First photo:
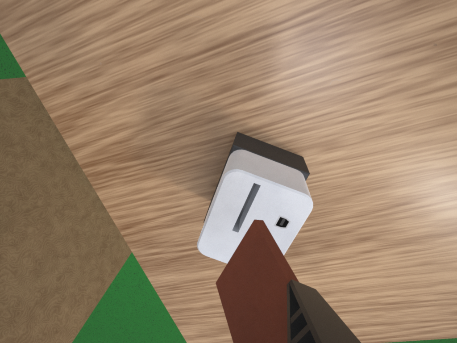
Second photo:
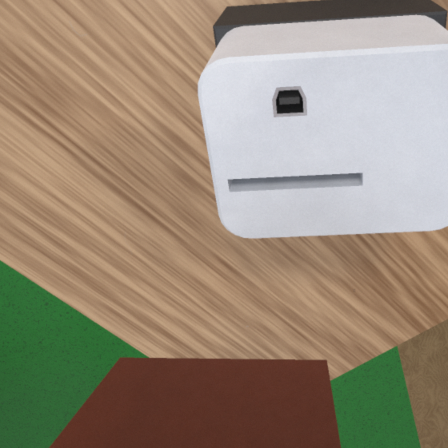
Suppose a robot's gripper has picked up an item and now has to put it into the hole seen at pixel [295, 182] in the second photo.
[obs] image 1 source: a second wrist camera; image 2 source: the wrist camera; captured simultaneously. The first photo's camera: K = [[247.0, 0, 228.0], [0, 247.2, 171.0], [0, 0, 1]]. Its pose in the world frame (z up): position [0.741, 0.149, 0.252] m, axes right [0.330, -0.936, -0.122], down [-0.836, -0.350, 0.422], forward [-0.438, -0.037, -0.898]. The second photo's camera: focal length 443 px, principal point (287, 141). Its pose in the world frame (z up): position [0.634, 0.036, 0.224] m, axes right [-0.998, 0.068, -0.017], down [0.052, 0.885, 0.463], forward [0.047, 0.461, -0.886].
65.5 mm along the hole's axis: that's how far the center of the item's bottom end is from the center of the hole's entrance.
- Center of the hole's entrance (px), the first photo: (245, 209)
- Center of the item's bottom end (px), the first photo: (237, 253)
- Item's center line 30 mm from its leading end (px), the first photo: (262, 315)
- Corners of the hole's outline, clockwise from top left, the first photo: (253, 182), (260, 185), (238, 232), (232, 230)
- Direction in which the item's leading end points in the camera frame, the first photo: [-0.31, -0.57, 0.76]
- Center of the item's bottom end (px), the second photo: (223, 369)
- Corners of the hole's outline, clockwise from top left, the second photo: (227, 179), (362, 172), (362, 185), (229, 191)
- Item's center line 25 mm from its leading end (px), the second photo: (200, 446)
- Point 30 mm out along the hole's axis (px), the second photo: (295, 239)
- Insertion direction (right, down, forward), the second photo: [0.02, -0.46, 0.89]
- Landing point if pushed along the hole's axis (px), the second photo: (250, 199)
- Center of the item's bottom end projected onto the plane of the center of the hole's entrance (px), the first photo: (245, 188)

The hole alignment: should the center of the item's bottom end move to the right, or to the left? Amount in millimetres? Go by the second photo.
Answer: Right, 15.3 mm

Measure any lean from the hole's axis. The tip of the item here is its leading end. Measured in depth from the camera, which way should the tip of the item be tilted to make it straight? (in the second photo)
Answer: Toward the camera

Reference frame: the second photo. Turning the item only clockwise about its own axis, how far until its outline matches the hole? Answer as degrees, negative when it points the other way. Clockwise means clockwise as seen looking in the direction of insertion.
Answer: -4.0

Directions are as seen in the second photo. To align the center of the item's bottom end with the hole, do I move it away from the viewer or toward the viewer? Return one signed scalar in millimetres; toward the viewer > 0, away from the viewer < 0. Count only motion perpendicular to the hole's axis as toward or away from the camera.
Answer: 8.9

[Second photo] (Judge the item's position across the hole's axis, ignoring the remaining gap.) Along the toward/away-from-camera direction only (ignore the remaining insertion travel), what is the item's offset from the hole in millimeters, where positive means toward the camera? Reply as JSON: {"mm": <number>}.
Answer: {"mm": -8.9}
